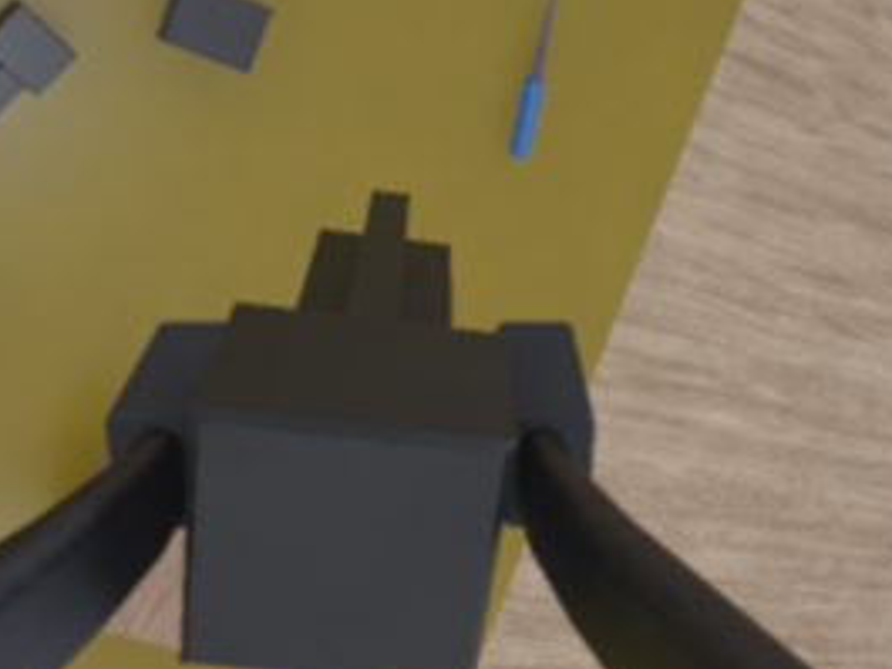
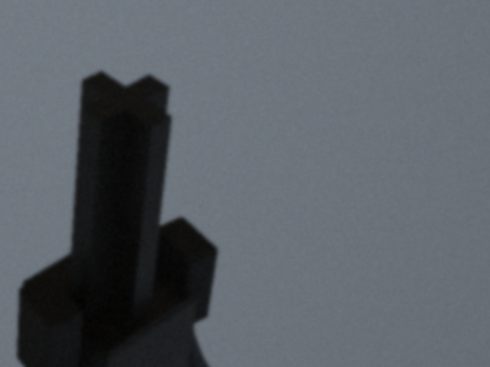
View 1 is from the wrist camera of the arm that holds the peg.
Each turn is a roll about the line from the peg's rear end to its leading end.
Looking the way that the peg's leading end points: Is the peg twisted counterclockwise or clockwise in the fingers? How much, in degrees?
Clockwise, 8°
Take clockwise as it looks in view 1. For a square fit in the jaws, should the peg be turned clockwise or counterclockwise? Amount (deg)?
Counterclockwise, 8°
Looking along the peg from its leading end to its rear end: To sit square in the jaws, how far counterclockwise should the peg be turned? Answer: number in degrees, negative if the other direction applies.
-8
